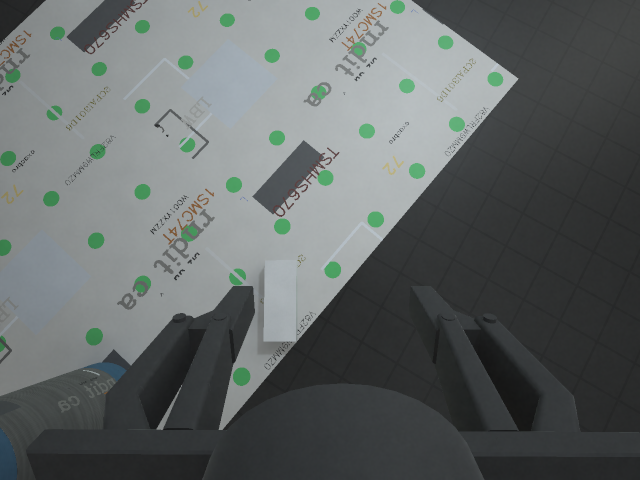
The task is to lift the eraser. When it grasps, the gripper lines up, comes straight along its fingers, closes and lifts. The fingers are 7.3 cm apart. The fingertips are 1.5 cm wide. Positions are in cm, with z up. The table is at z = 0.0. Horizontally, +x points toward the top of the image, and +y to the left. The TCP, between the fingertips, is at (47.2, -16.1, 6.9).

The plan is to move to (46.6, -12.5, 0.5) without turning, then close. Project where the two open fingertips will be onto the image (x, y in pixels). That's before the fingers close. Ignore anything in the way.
(221, 305) and (331, 305)

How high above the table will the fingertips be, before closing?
0.5 cm

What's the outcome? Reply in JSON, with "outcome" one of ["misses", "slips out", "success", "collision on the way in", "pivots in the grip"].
{"outcome": "success"}
